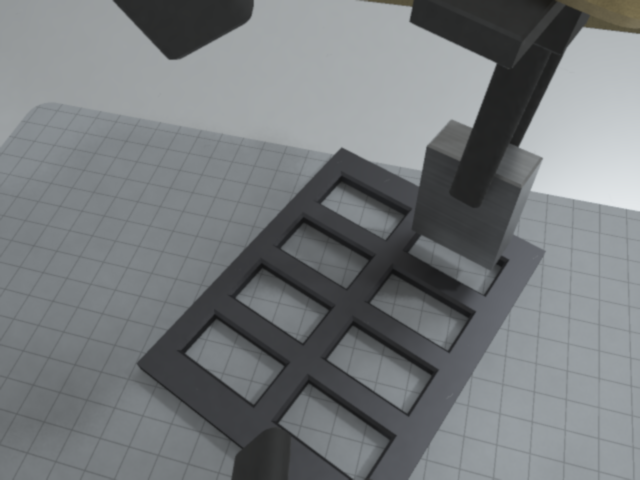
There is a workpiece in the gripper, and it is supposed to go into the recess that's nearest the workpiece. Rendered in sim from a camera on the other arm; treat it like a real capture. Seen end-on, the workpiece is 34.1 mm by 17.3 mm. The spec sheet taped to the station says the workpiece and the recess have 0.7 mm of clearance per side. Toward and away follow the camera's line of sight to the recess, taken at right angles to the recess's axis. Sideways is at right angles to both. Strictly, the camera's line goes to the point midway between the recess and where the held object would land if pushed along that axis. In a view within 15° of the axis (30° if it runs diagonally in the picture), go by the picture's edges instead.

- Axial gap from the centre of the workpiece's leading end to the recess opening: 12.5 mm
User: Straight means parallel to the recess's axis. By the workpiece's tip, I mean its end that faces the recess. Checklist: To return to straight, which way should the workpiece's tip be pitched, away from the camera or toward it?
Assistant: The tip should be pitched 5° away from the camera.
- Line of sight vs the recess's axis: 35°
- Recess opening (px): (455, 254)
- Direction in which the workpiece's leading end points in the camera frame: [0.01, 0.63, 0.77]
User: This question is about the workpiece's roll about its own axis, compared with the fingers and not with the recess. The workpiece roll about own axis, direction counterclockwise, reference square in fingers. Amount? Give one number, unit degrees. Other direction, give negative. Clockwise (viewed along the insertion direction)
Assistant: 0
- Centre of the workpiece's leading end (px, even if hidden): (460, 237)
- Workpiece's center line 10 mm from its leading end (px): (464, 220)
